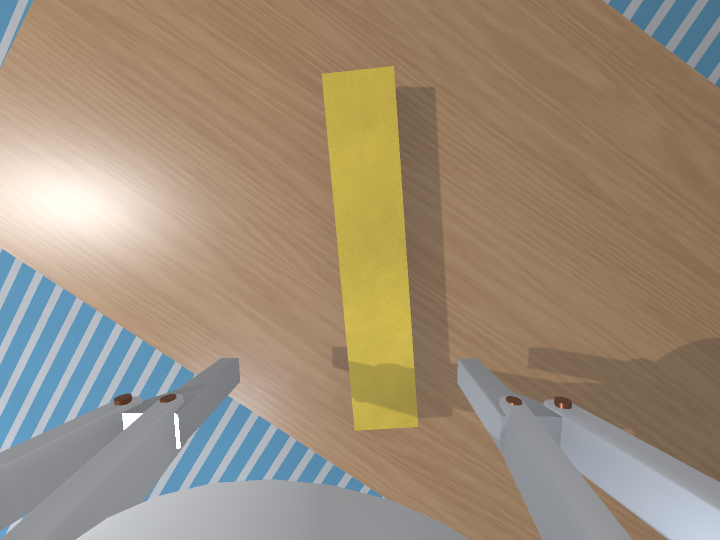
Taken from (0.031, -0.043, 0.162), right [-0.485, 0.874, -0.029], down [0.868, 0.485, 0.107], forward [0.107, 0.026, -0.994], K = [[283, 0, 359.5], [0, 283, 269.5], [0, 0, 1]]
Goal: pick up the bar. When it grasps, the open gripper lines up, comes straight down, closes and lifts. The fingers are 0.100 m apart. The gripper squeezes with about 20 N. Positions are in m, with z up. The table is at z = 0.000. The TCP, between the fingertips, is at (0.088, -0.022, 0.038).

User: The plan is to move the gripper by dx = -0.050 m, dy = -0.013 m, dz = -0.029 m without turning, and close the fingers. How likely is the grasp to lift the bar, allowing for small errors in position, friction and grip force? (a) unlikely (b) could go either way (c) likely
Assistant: c

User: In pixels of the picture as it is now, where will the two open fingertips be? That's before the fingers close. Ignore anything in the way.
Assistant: (283, 257) and (468, 256)

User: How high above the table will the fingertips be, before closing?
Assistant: 0.009 m
